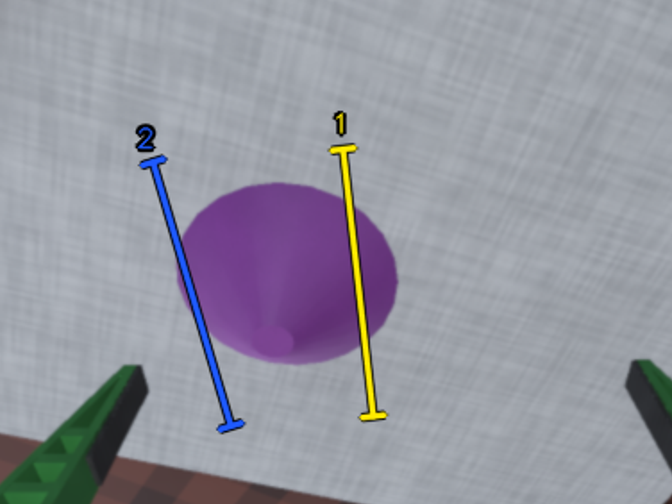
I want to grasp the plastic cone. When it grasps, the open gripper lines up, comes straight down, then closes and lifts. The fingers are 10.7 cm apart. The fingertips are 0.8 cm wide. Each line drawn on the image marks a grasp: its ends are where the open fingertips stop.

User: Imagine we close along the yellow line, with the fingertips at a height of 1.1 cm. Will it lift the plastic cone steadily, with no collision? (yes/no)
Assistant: no
